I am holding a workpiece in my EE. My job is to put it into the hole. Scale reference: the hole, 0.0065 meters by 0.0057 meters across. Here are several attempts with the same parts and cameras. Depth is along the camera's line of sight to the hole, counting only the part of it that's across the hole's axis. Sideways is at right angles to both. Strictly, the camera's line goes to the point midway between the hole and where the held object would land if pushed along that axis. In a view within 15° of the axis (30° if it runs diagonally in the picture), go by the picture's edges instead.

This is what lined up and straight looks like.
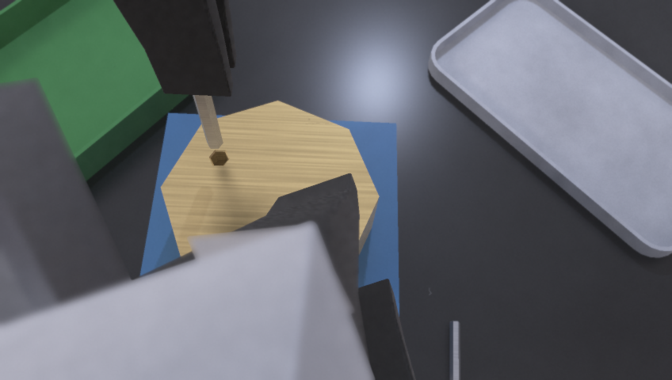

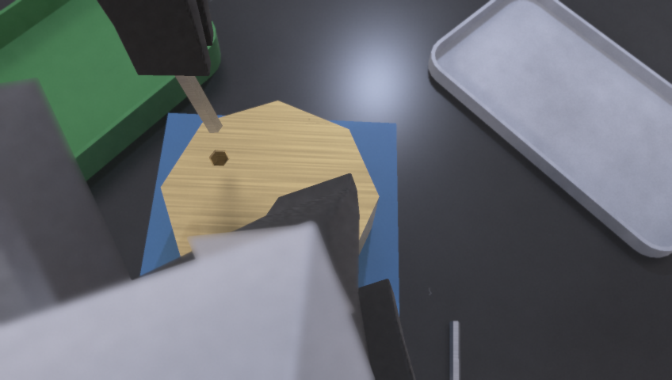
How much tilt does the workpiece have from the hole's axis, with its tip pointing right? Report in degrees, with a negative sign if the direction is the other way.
+8.8
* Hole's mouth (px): (219, 157)
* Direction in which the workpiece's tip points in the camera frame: [0.12, 0.41, 0.90]

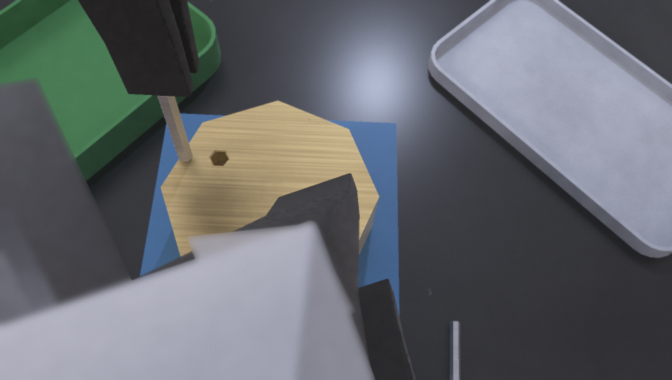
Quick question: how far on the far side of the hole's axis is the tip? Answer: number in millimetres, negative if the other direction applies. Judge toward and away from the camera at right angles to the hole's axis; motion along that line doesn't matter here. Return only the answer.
+4.3
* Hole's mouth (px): (219, 157)
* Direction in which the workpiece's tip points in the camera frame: [-0.01, 0.56, 0.83]

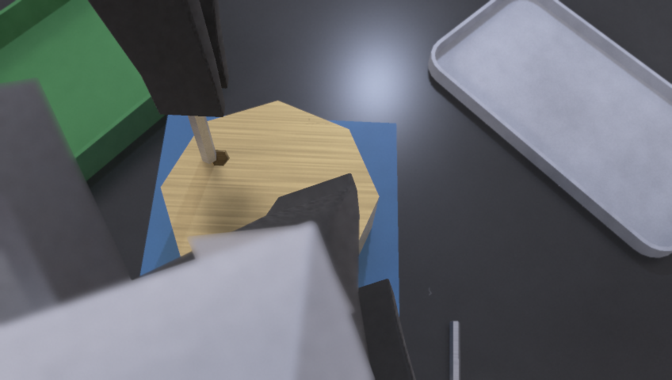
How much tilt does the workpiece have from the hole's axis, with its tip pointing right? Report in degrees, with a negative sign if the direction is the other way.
0.0
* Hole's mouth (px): (219, 157)
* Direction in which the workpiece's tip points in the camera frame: [-0.04, 0.43, 0.90]

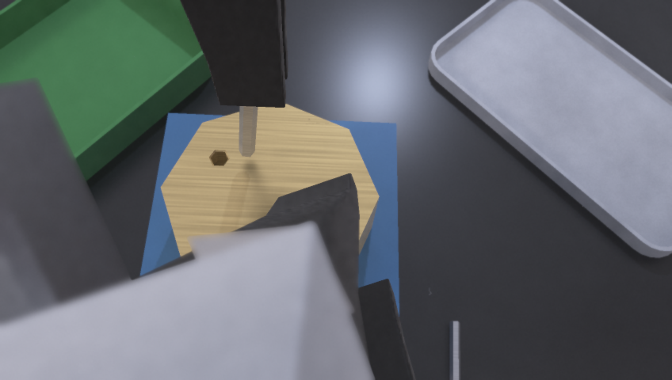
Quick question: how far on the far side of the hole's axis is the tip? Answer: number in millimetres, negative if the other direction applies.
-3.0
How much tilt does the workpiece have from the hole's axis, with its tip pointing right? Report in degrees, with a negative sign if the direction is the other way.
-6.3
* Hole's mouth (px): (219, 157)
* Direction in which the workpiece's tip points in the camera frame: [-0.15, 0.43, 0.89]

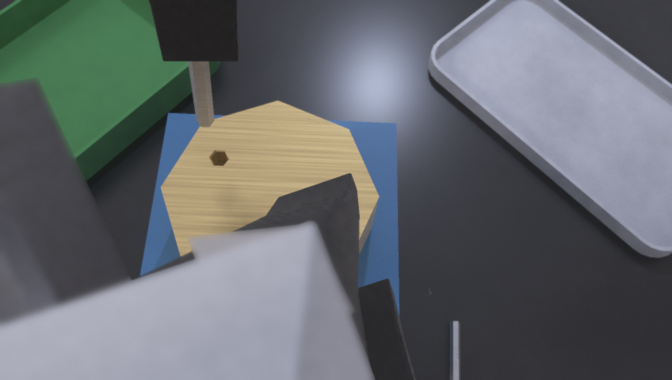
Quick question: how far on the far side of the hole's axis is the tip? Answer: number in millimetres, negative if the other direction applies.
-1.2
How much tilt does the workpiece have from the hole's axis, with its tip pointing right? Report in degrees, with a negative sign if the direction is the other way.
-4.9
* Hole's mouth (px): (219, 157)
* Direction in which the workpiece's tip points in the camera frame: [-0.12, 0.44, 0.89]
